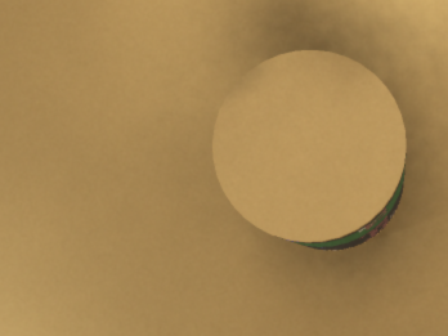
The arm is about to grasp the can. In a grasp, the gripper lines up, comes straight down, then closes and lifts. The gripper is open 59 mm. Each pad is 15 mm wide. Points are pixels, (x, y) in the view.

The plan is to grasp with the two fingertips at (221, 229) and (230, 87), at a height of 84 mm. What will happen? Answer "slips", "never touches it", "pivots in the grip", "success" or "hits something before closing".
slips
